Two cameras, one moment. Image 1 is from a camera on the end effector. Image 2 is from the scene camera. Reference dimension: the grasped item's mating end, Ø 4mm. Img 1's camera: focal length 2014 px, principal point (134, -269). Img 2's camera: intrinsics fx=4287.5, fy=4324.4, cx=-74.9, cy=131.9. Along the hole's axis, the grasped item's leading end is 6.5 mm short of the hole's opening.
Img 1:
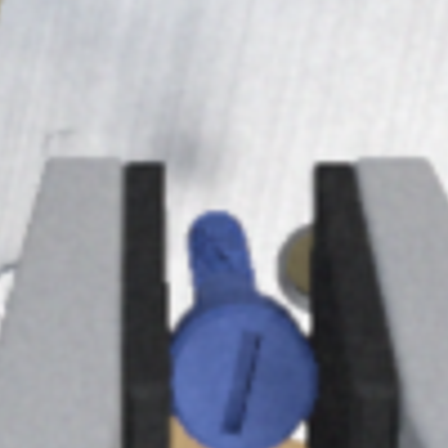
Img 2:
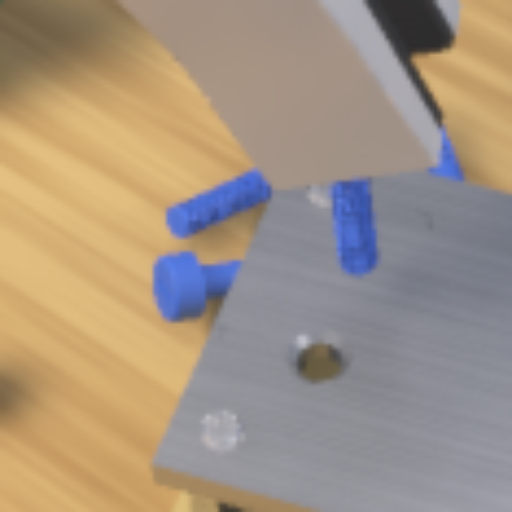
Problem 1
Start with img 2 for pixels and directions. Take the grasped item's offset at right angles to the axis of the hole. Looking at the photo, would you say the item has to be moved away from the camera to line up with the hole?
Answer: No

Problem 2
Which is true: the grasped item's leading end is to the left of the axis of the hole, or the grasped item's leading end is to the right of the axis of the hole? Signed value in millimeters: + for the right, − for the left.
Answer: +4.7
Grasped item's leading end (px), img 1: (216, 238)
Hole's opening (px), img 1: (322, 269)
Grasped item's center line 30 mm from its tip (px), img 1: (240, 376)
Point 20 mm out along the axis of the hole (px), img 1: (353, 343)
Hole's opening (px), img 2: (319, 357)
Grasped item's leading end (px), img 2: (358, 260)
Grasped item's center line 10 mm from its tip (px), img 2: (351, 199)
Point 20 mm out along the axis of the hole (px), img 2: (309, 236)
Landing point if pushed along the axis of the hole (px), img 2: (361, 299)
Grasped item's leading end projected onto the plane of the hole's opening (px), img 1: (212, 219)

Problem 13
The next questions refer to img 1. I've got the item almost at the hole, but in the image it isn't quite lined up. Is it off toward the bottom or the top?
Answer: top

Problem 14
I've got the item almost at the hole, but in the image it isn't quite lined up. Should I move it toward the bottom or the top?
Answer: bottom
